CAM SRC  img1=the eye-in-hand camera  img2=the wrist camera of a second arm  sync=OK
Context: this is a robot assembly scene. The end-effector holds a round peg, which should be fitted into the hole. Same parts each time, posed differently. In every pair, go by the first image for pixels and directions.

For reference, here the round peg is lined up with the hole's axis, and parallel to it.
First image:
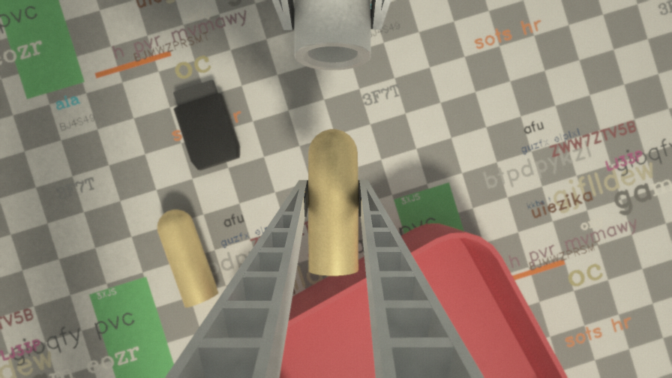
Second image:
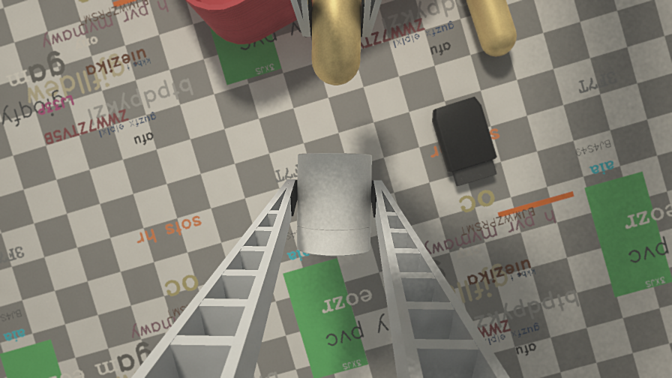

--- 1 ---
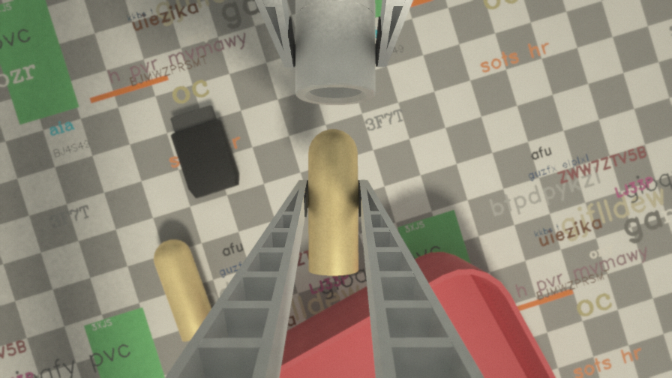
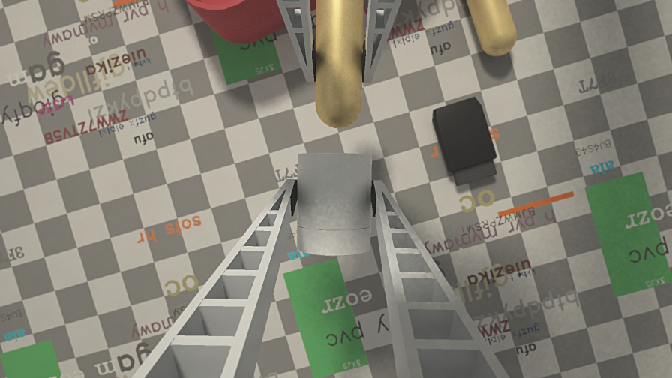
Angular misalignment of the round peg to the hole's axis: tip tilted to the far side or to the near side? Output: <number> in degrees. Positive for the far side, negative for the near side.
0

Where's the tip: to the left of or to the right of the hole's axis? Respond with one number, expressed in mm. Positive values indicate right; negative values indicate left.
-1.1

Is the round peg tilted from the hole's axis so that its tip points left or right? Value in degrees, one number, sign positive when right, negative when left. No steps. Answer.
0

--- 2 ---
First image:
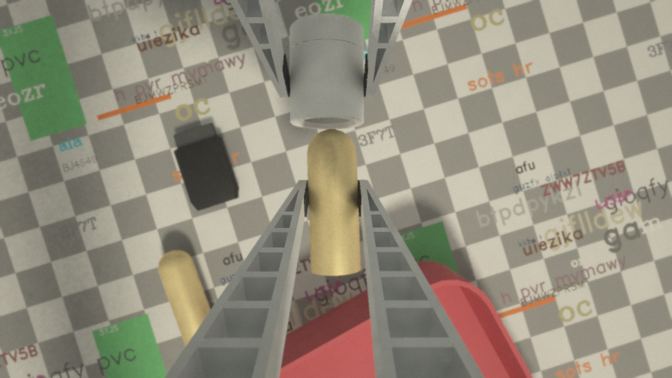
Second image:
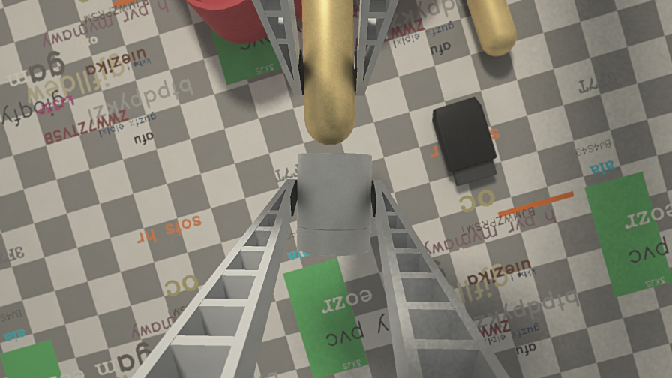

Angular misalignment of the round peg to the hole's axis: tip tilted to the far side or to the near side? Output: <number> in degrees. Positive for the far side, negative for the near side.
0

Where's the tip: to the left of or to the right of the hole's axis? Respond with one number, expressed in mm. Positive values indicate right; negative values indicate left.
1.5

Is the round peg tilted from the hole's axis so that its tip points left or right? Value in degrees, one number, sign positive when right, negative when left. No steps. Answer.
-2

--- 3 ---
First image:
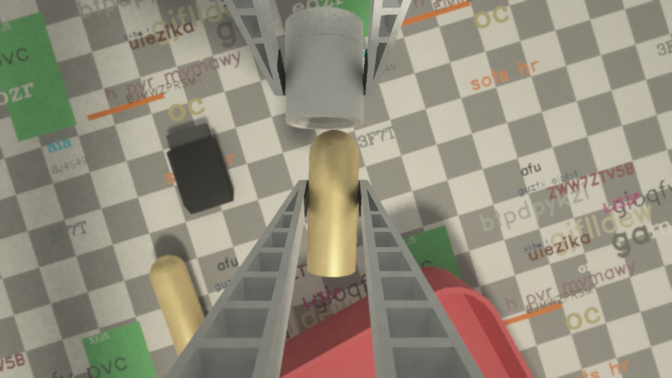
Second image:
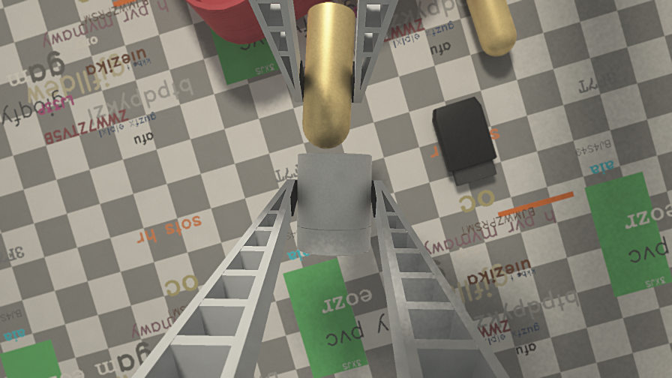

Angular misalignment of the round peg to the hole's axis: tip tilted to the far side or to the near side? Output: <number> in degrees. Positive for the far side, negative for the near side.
-5

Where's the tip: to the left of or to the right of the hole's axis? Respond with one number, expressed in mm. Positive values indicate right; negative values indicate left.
3.9

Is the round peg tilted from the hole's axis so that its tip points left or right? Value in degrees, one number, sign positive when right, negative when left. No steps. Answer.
2

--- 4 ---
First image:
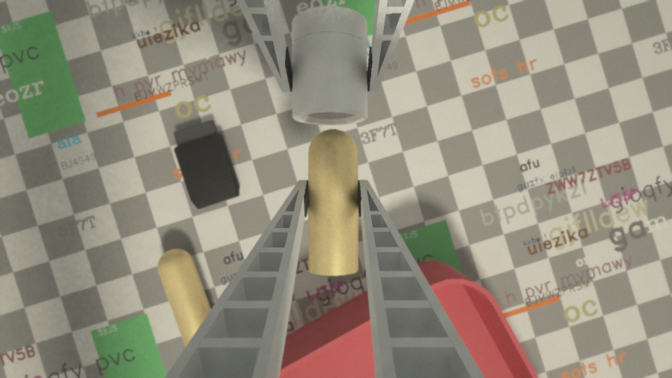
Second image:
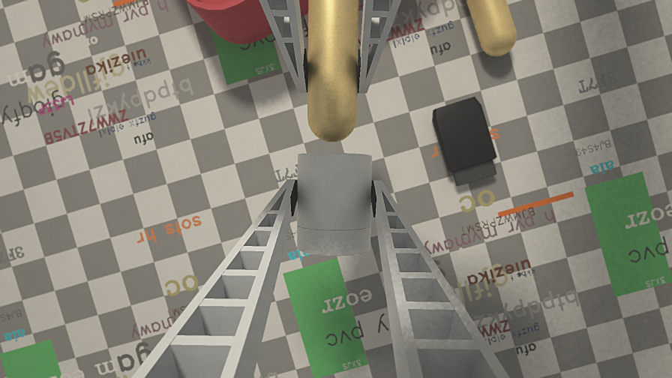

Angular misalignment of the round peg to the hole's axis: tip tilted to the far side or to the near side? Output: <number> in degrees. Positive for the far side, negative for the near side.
0

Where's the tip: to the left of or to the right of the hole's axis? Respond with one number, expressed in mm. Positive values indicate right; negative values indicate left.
1.1

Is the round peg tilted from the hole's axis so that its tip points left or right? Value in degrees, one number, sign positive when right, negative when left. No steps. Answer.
0

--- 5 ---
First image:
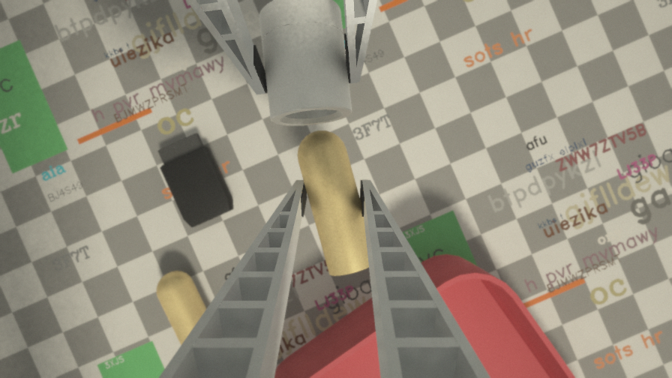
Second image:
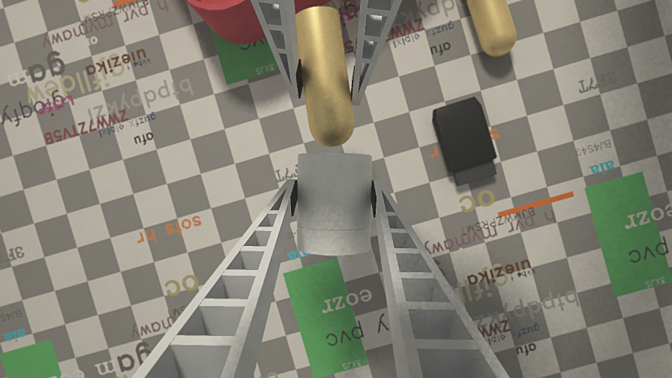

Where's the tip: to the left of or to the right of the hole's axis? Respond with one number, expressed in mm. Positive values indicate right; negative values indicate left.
0.9

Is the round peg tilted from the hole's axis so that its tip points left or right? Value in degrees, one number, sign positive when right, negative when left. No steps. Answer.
-9
